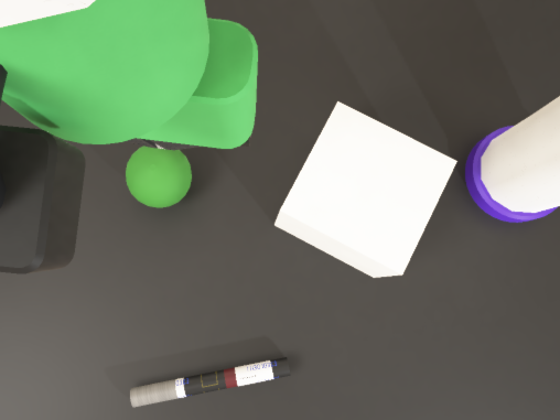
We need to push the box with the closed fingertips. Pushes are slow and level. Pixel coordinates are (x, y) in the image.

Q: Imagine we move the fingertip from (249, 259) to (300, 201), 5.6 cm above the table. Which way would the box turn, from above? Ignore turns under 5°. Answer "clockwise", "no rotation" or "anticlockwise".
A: clockwise
